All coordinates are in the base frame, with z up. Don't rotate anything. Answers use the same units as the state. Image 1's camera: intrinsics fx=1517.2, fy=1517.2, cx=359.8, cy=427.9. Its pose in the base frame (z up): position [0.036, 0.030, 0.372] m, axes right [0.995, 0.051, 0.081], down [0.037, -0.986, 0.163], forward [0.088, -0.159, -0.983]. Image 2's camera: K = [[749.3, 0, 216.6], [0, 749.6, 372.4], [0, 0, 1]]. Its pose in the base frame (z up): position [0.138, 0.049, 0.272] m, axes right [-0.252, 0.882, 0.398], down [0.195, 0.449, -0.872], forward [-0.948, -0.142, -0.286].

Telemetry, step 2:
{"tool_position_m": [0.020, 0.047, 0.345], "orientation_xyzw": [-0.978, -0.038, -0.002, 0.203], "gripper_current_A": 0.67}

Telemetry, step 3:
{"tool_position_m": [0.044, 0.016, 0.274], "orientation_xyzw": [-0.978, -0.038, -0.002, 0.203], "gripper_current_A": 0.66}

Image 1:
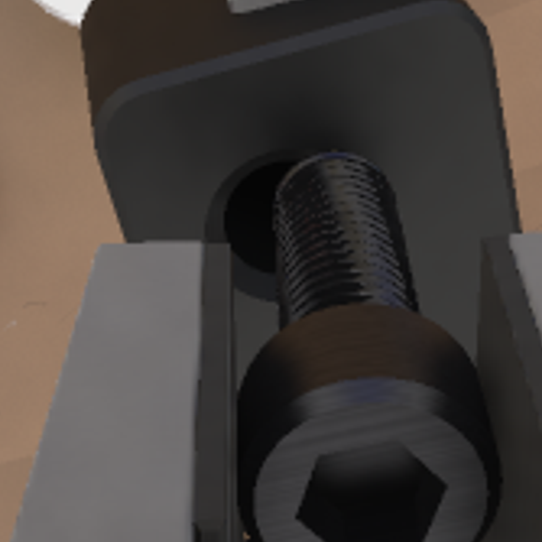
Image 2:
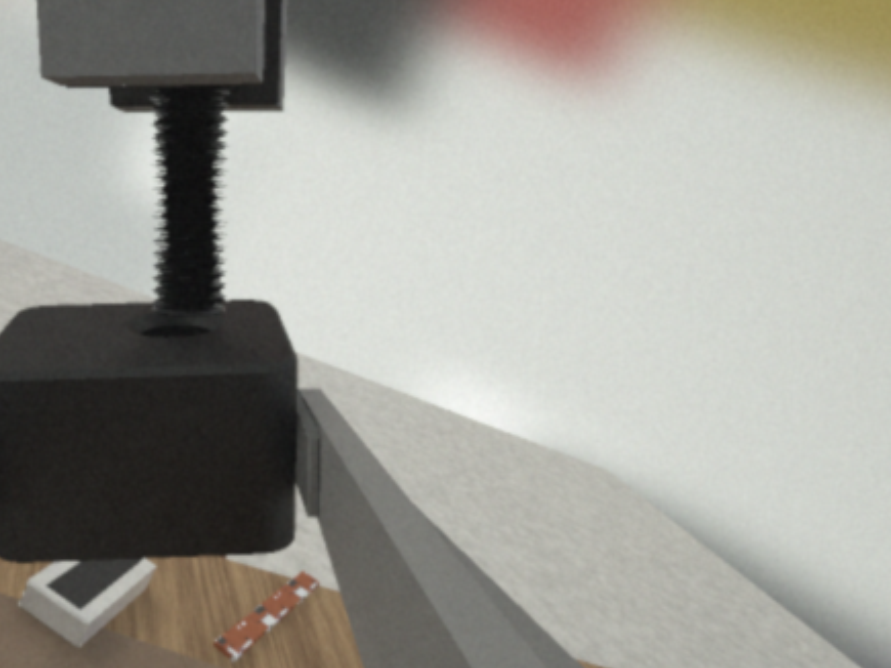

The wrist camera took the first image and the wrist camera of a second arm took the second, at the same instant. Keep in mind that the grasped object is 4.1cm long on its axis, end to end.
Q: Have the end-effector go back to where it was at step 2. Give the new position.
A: [0.020, 0.047, 0.345]

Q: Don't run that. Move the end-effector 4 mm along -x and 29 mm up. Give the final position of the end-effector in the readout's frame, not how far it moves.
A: [0.040, 0.016, 0.303]
